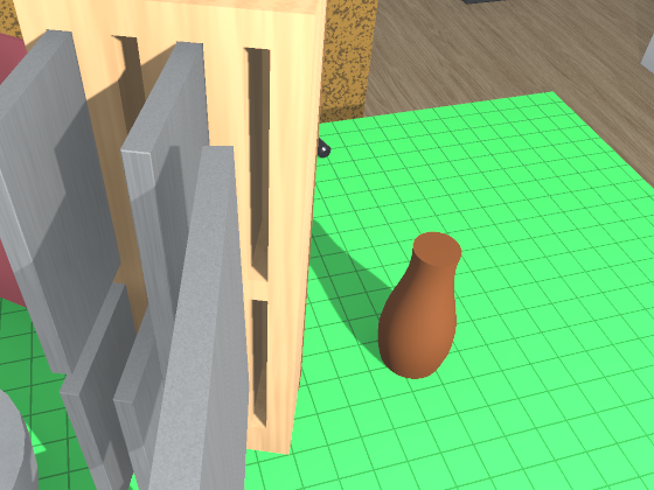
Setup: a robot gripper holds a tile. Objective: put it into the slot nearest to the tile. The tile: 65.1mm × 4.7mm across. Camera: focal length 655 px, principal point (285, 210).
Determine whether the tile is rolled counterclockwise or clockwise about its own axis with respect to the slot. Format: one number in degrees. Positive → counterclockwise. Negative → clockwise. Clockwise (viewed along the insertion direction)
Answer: 1

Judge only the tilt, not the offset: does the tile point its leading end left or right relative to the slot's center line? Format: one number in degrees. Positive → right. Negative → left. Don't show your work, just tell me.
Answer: -7

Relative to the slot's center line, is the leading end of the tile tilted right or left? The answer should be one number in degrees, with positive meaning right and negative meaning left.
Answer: -7

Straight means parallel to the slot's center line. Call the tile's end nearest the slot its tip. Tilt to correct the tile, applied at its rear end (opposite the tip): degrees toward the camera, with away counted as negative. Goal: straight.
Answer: -2°

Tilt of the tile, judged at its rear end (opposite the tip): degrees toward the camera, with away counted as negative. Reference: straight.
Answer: 2°

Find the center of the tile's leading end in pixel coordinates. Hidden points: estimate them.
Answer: (230, 286)

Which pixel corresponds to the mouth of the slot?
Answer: (257, 182)

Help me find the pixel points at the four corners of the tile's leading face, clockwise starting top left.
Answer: (202, 145), (233, 145), (249, 384), (227, 384)

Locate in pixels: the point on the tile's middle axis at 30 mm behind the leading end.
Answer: (217, 435)

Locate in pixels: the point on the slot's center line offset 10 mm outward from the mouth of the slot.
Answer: (249, 213)

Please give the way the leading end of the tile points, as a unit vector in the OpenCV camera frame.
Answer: [0.00, -0.67, 0.74]

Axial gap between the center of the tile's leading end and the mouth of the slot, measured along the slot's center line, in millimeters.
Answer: 30 mm

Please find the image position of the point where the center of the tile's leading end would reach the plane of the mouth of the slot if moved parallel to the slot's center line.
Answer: (257, 182)

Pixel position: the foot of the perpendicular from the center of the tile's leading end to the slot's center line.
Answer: (230, 286)
